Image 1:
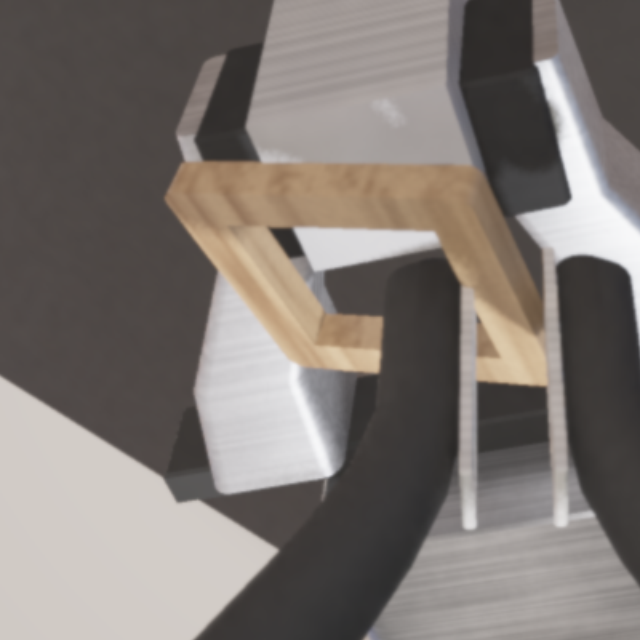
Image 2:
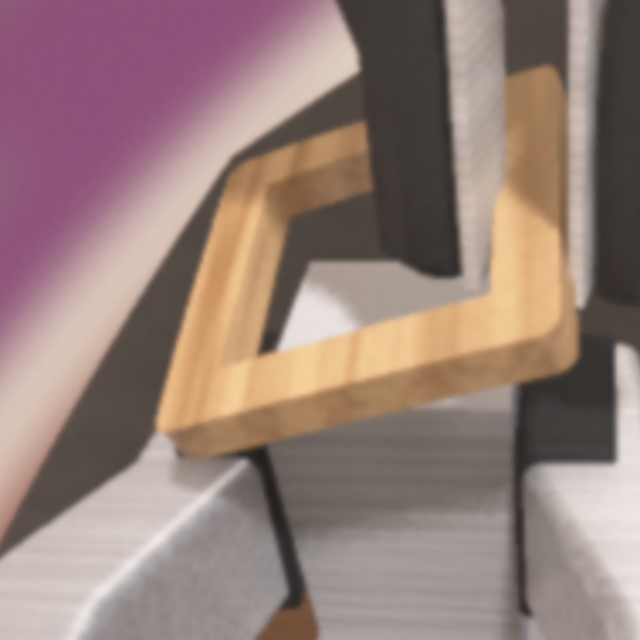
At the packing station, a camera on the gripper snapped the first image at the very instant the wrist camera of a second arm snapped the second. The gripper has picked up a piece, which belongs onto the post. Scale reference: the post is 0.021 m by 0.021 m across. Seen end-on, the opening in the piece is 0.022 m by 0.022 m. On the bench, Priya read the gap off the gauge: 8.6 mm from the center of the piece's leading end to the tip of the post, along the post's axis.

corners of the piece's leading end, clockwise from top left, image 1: (175, 159), (480, 162), (567, 352), (305, 335)
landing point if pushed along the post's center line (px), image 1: (385, 204)
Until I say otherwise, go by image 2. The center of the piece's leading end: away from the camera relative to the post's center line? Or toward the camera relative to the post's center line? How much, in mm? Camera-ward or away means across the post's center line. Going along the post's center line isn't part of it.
toward, 3 mm
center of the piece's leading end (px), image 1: (380, 260)
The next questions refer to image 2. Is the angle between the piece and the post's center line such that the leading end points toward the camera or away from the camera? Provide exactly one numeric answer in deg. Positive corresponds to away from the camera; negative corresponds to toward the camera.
+5.2
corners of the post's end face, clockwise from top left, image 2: (310, 262), (526, 261), (510, 410), (257, 407)
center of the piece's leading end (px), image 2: (385, 266)
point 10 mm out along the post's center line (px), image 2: (388, 231)
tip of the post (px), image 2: (400, 328)
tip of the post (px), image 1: (376, 184)
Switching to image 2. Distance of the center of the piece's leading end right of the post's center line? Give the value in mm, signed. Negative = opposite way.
-1
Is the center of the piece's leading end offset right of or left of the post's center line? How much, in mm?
left, 1 mm
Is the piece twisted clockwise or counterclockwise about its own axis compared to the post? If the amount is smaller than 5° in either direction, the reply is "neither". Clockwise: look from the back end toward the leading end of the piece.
neither
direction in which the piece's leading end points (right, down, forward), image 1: [0.23, -0.79, 0.57]
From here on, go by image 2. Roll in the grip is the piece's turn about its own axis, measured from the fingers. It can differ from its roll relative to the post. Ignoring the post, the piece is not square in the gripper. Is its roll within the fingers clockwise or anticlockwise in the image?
Anticlockwise
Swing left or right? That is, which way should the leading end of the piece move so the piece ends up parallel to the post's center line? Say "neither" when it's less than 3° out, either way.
left
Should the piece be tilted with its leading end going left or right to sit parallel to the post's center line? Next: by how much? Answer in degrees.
left, 19.2°
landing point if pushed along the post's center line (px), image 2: (396, 349)
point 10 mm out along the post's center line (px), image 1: (370, 249)
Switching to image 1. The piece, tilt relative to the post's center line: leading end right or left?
right
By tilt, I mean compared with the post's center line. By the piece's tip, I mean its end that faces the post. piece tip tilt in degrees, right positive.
12.9
